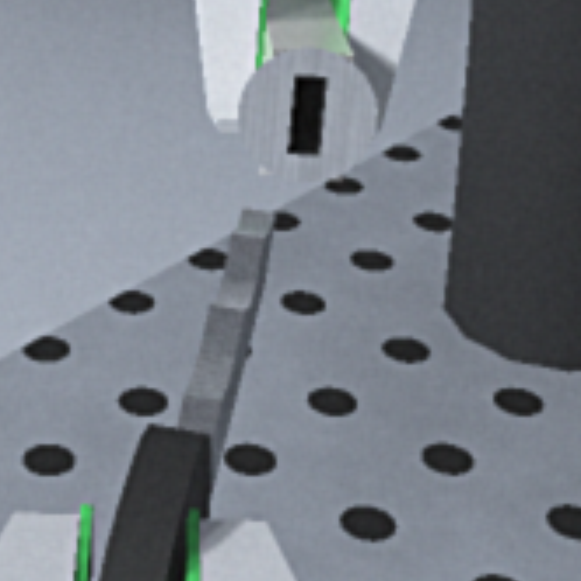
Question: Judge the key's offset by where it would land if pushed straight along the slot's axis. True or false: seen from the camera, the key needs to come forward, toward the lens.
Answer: True

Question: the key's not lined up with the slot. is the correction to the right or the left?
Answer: to the right

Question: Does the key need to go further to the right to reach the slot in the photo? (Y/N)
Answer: Y

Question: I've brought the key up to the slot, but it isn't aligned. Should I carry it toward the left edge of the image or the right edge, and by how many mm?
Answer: The right edge, 6.3 mm

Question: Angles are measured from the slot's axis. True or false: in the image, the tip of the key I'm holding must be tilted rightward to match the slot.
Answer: False

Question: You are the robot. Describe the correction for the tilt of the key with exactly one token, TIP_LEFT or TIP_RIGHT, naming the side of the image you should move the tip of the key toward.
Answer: TIP_LEFT

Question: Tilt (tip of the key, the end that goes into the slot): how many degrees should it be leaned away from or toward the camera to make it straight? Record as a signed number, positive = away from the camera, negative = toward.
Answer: 12°
